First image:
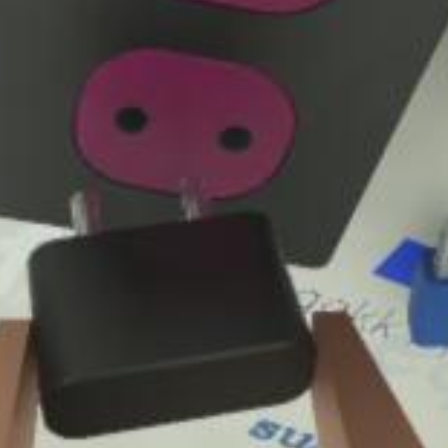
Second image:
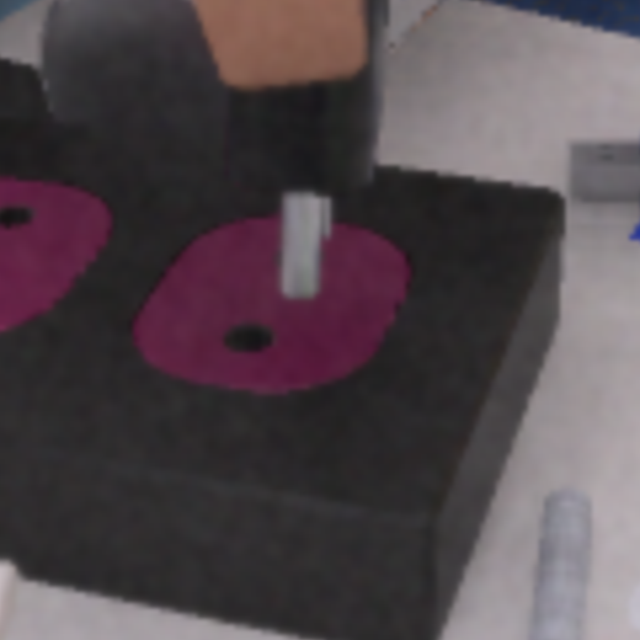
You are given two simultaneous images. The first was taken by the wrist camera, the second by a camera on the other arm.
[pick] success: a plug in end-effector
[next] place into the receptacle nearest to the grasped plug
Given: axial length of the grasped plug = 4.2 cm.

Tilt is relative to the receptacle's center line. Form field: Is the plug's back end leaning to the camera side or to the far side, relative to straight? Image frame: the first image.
The back end leans 2° to the far side.
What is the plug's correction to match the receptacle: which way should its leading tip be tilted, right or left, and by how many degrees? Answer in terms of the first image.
Right, 11 degrees
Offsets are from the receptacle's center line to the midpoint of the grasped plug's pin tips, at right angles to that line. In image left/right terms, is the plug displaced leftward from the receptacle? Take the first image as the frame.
Yes
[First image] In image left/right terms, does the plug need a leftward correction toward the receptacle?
No
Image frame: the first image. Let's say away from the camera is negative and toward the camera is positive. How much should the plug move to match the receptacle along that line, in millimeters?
+5.4 mm
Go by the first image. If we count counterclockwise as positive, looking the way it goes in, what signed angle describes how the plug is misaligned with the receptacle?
14°
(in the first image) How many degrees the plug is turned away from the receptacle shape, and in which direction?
14° counterclockwise
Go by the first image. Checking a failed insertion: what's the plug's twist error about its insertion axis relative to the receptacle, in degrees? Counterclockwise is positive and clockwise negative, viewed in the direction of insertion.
14°
